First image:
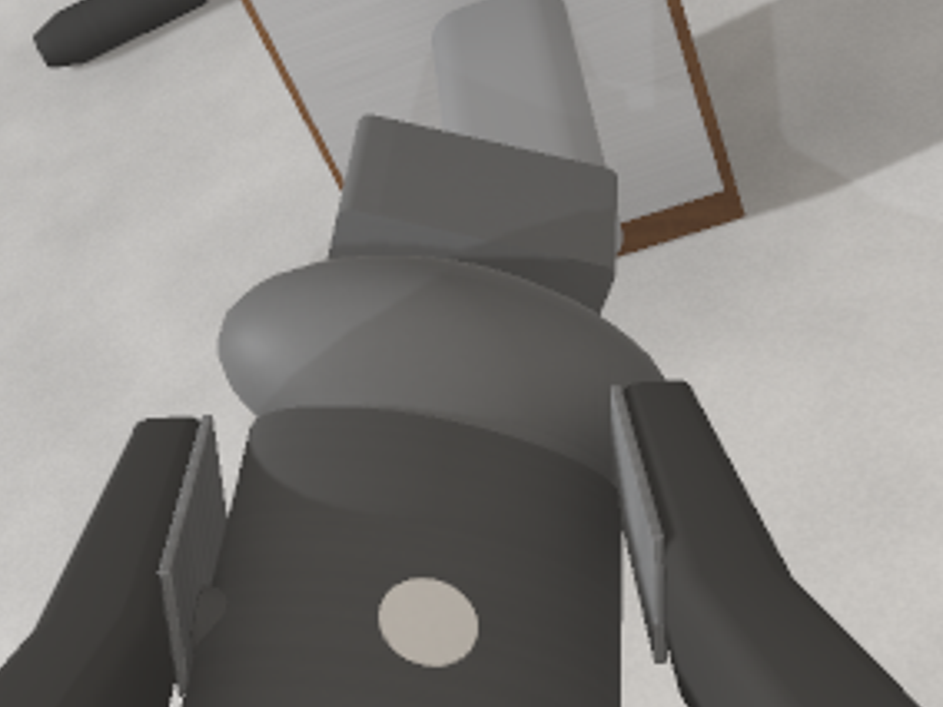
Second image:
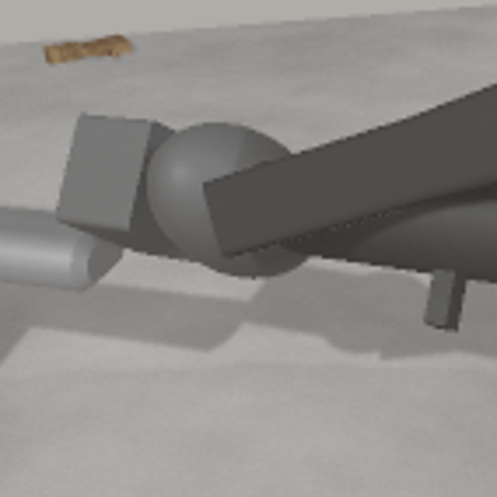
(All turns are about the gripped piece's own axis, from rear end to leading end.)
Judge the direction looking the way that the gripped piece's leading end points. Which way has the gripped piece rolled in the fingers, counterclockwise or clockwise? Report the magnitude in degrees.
clockwise, 15.6°
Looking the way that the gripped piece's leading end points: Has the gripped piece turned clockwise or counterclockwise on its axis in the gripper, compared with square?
clockwise
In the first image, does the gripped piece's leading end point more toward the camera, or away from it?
away
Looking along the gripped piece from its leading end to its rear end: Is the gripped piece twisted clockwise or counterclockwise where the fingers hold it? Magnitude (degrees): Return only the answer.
counterclockwise, 15.6°
